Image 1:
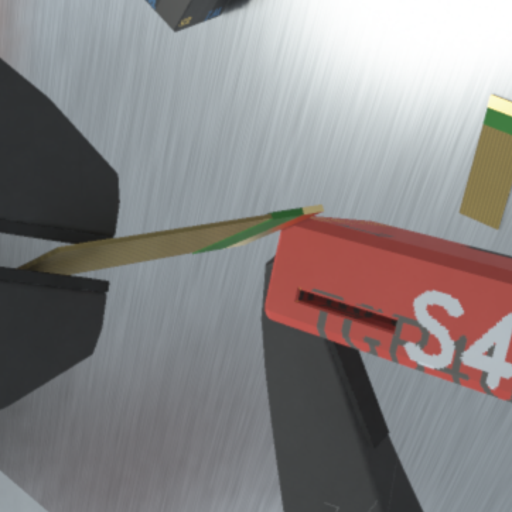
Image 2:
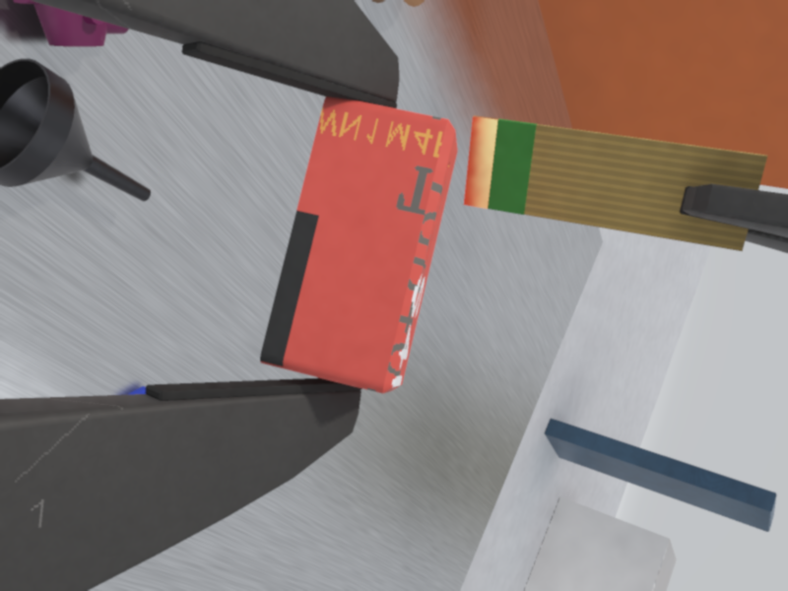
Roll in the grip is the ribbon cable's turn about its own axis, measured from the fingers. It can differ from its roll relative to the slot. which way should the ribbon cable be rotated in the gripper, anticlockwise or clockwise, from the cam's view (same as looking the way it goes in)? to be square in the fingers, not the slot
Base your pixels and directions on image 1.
clockwise
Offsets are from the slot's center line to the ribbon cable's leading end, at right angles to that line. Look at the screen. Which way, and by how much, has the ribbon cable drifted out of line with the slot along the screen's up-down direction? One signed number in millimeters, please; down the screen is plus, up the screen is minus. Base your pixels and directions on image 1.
-10.6 mm
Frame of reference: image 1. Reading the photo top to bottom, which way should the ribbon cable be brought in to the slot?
Toward the bottom
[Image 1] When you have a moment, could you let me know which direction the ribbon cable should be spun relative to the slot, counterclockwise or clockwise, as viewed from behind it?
Clockwise
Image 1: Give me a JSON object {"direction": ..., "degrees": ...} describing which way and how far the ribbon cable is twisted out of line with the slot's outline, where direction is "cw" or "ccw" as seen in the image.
{"direction": "ccw", "degrees": 30}
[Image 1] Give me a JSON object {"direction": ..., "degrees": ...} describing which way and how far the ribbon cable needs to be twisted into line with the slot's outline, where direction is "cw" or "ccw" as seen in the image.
{"direction": "cw", "degrees": 30}
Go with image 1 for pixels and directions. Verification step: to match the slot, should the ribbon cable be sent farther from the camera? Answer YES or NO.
NO
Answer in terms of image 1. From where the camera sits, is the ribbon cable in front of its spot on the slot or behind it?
behind
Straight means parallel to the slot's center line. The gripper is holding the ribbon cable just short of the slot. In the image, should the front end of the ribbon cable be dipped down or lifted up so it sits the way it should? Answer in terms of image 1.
down
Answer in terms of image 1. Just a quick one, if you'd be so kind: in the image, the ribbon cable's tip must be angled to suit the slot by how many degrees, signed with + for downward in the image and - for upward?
+9°
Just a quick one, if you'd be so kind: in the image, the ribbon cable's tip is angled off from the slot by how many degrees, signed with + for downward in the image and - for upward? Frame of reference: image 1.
-9°
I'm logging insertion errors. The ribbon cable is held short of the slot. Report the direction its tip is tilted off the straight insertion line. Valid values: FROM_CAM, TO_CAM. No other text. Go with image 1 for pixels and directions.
TO_CAM
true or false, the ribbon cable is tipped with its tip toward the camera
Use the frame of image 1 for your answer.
true
